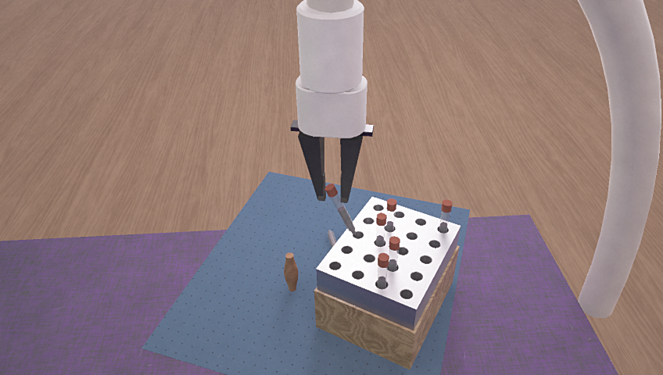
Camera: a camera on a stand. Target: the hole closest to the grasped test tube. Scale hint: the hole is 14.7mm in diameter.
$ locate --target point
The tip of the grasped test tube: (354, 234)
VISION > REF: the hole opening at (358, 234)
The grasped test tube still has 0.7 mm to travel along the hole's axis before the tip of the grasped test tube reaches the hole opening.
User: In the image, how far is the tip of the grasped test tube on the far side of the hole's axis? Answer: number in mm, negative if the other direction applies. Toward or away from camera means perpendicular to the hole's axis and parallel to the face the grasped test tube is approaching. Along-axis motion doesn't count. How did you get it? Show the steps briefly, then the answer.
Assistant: Tip at (354, 234), hole at (358, 234)
Gap along the axis ≈ 0.7 mm
Pushed straight in, it lands at (354, 234)
Its miss has a component of 0.2 px away from the camera
Scale that way ≈ 0.52 px/mm
Offset = 0.2 / 0.52 = 0.4 mm
Answer: +0.4
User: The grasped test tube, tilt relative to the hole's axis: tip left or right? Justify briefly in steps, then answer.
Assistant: Tip at (354, 234)
50 mm back along its center line: (339, 206)
If it were straight, that would be at (355, 204)
The difference has a component of 15.6 px left
At about 0.8 px/mm, that's 15.6 / 0.8 = 19.5 mm
Its top leans asin(19.5 / 50) = 23° that way, so its tip points right
Answer: Right
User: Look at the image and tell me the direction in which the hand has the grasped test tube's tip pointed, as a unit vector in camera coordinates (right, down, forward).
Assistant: [0.40, 0.75, 0.52]
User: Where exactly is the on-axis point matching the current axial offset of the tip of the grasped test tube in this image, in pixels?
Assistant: (358, 234)
